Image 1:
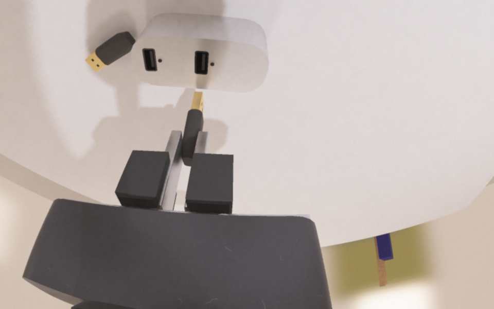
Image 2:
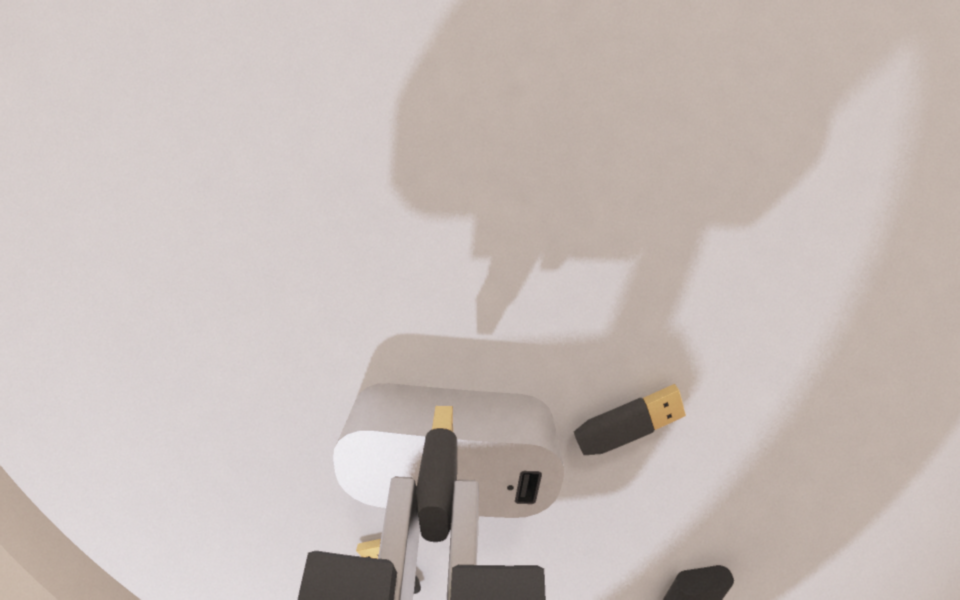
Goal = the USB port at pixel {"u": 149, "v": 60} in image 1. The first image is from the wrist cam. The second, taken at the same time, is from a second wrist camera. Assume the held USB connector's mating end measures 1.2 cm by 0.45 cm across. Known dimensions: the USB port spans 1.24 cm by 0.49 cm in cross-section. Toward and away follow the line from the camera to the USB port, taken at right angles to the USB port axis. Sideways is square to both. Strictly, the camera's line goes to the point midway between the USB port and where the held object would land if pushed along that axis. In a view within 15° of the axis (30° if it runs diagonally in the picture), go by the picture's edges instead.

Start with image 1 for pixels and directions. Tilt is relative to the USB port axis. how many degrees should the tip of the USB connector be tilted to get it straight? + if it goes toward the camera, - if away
-5°

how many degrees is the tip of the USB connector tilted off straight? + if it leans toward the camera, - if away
+5°

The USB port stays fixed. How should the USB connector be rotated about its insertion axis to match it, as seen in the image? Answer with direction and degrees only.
clockwise 4 degrees

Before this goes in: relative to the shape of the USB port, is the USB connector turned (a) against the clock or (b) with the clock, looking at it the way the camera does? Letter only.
a

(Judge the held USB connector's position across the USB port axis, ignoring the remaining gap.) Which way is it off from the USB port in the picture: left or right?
Right

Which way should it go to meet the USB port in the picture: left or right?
Left

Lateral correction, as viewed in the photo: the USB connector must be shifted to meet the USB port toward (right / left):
Left

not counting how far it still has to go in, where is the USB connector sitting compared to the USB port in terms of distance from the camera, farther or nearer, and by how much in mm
farther, 15 mm
